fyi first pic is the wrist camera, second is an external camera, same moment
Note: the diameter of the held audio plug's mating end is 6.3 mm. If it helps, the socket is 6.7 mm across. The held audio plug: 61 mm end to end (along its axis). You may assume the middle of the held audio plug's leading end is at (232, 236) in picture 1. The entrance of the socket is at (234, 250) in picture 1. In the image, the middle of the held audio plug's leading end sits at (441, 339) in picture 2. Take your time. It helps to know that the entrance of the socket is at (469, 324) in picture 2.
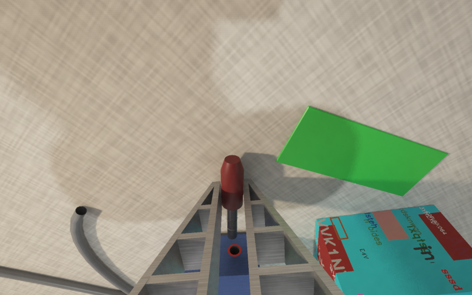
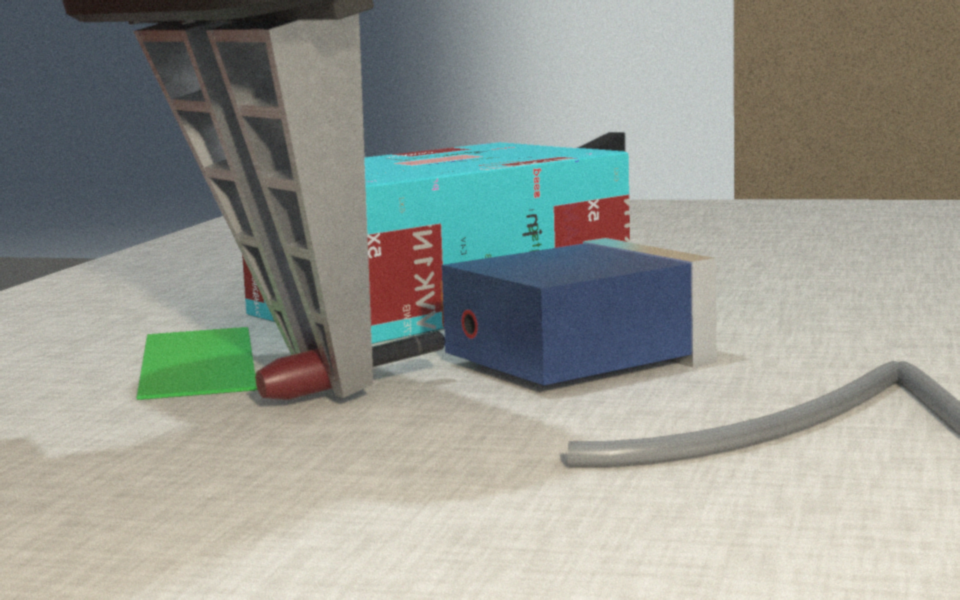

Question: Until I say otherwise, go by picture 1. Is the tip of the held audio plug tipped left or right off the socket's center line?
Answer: Left
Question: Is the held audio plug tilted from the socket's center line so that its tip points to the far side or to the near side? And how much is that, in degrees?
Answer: 4.1 degrees to the near side
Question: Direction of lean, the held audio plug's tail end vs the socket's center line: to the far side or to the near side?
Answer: Far side
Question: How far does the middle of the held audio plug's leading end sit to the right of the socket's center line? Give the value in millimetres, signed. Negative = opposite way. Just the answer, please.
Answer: -0.8
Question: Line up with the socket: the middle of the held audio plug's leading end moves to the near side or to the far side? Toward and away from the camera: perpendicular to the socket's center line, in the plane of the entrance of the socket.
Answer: Near side
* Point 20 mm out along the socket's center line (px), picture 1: (232, 232)
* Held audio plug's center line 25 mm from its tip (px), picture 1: (232, 208)
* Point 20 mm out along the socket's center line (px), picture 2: (415, 333)
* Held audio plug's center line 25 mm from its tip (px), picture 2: (370, 357)
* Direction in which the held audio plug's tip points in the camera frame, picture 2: [0.86, -0.20, 0.47]
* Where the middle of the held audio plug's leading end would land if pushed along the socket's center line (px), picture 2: (471, 334)
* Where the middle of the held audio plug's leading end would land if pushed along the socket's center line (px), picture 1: (233, 246)
